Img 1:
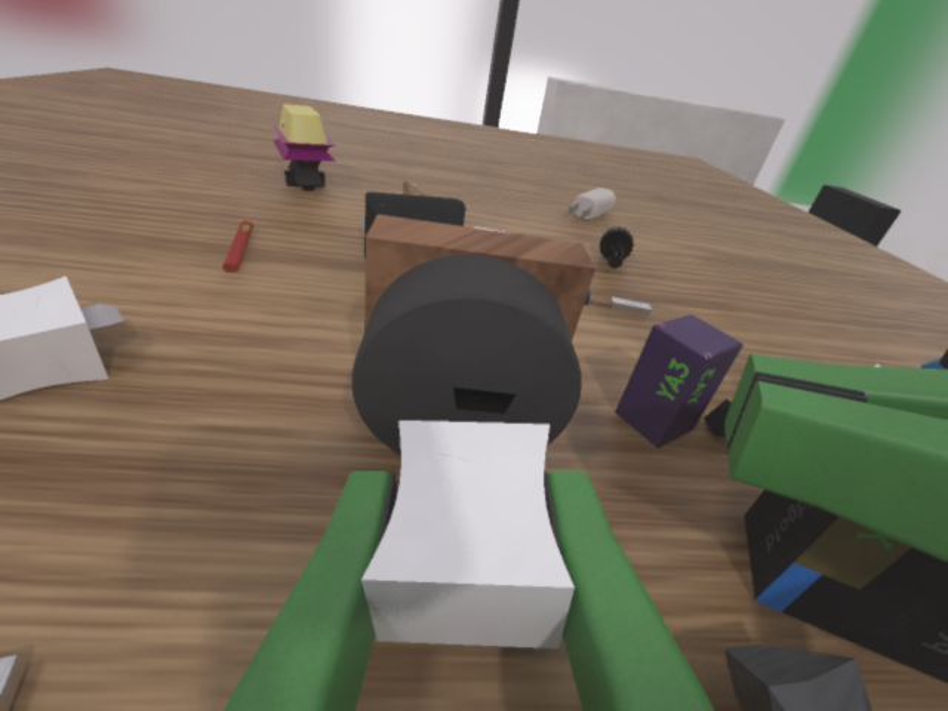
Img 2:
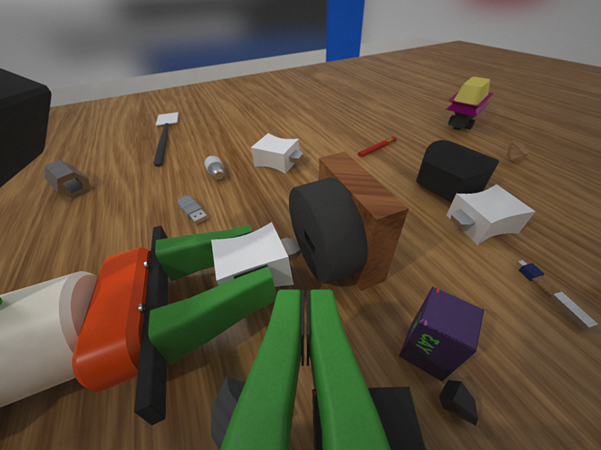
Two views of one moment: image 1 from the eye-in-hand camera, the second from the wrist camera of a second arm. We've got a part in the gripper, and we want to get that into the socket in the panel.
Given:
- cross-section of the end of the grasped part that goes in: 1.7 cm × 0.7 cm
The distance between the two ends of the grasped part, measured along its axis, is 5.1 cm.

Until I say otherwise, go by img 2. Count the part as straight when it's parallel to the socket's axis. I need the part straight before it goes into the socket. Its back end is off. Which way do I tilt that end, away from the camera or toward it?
Toward the camera.
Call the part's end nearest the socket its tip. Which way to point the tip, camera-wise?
Away from the camera.
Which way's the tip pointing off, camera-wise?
Toward the camera.
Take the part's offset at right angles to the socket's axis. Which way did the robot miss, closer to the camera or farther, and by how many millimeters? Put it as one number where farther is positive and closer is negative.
+4 mm
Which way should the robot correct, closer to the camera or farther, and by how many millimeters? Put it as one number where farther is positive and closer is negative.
-4 mm
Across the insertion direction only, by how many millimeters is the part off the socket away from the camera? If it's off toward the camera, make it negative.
+4 mm
